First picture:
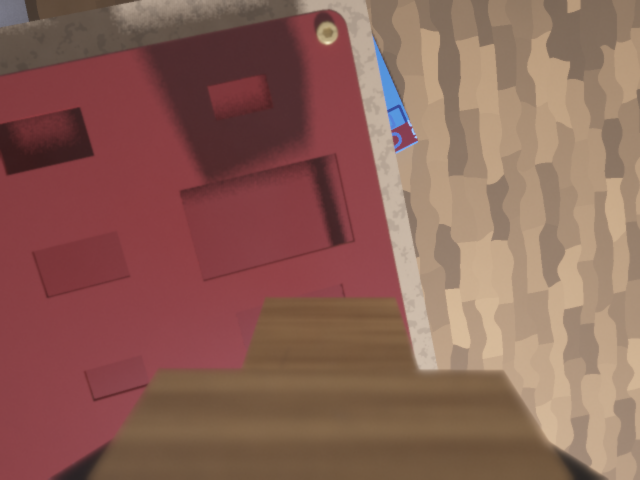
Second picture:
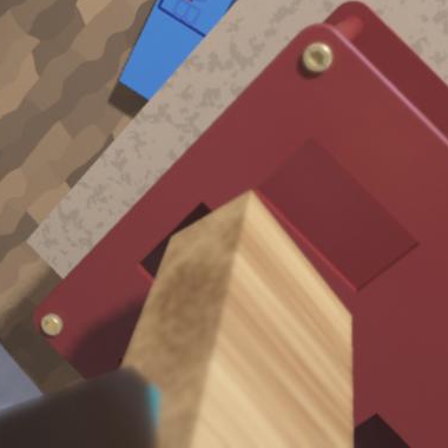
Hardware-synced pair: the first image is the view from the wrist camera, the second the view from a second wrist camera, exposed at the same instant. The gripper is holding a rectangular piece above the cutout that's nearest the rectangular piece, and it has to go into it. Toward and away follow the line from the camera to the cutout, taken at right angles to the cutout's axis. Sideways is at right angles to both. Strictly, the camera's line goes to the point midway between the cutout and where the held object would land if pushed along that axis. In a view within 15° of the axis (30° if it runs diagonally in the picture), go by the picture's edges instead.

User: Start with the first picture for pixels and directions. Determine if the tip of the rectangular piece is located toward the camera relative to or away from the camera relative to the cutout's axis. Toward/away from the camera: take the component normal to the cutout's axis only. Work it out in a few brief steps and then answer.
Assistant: The first picture: leading end at (330, 330), cutout at (296, 327)
The second picture: leading end at (262, 271), cutout at (334, 216)
Let g be the gap along the axis, d the offset away from the first picture's camera, and s the offset to the right in the first picture
s ≈ 6.2 mm
In the first picture it looks 4.0 mm out along the axis: 0.34 g + 0.94 d - 0.06 s = 4.0
In the second picture it looks 13.1 mm out along the axis: 0.41 g - 0.91 d - 0.08 s = 13.1
Solving: g = 24.1 mm, d = -4.1 mm
Answer: Toward
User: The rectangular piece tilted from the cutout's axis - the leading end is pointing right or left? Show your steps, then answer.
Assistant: Leading end at (330, 330)
50 mm back along its center line: (330, 464)
If it were straight, that would be at (406, 441)
The difference has a component of 77.4 px left
At about 7.35 px/mm, that's 77.4 / 7.35 = 10.5 mm
Its rear end leans asin(10.5 / 50) = 12° that way, so its leading end points right
Answer: Right
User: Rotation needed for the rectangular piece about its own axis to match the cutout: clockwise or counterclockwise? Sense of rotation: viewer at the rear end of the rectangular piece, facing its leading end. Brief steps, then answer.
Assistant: Across its leading end, its midline runs from (272, 330) to (388, 331)
Matched to the cutout, that would run from (273, 342) to (387, 319)
So it's rolled about 12° clockwise
Answer: Counterclockwise
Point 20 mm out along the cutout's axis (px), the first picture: (311, 354)
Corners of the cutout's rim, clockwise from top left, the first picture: (235, 312), (342, 283), (355, 342), (251, 372)
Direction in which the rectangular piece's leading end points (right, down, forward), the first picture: [0.02, -0.22, 0.98]
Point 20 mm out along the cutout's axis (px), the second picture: (313, 261)
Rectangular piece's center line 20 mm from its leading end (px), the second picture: (248, 355)
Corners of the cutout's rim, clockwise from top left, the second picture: (253, 190), (312, 136), (419, 244), (355, 293)
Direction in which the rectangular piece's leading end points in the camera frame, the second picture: [0.17, -0.45, 0.88]
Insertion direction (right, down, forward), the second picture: [0.34, -0.31, 0.89]
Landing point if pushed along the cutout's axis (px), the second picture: (295, 216)
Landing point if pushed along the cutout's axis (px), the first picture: (310, 301)
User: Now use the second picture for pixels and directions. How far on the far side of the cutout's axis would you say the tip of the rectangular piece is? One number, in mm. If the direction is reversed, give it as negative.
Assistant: 3.8
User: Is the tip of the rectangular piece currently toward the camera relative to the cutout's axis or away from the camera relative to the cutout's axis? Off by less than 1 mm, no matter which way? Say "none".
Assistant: Away
